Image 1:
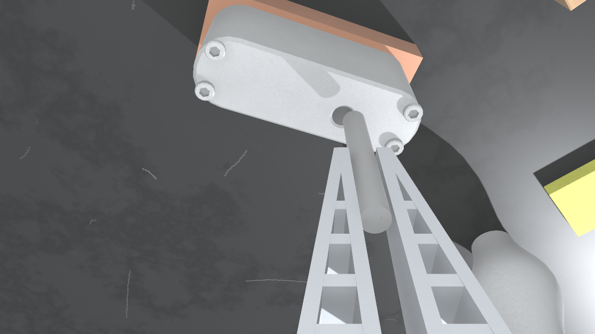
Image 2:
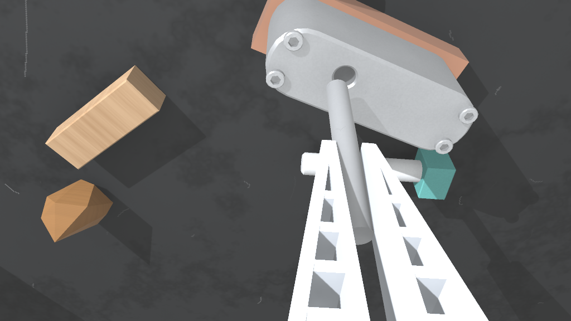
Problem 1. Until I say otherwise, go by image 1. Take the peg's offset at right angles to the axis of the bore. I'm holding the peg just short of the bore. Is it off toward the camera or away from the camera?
It's off toward the camera.
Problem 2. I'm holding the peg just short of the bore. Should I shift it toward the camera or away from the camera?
I should shift it away from the camera.
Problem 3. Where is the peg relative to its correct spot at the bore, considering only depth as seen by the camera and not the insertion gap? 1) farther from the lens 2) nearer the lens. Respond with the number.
2
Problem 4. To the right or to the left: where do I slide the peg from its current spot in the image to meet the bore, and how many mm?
To the left, 3.3 mm
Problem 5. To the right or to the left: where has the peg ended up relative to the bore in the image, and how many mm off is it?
To the right, 3.3 mm
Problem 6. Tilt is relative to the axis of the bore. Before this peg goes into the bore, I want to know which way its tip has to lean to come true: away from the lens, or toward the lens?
Toward the lens
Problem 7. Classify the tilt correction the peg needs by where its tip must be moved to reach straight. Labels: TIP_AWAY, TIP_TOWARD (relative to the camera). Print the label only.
TIP_TOWARD
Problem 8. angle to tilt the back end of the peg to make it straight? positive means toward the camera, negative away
-8°
